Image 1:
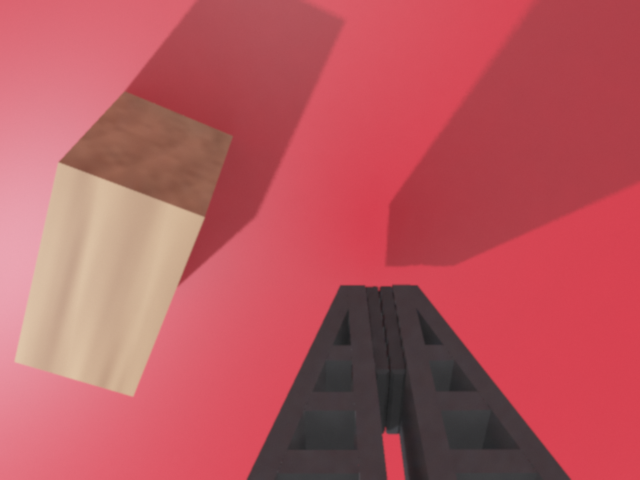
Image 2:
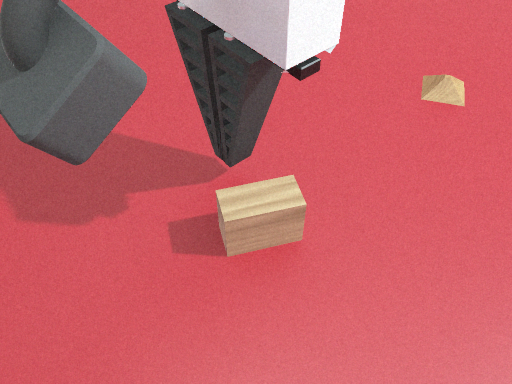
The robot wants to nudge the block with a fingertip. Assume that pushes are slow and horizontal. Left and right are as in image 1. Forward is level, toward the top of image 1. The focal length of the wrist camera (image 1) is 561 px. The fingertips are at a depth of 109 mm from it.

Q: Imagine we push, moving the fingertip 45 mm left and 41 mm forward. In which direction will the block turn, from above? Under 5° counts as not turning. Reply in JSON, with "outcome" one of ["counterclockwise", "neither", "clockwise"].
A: {"outcome": "counterclockwise"}

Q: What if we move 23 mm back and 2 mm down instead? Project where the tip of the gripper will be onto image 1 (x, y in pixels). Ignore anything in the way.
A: (370, 389)

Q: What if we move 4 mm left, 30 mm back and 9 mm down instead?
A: (350, 388)

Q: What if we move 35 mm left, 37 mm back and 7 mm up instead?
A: (210, 465)

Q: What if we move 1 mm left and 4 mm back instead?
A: (370, 333)
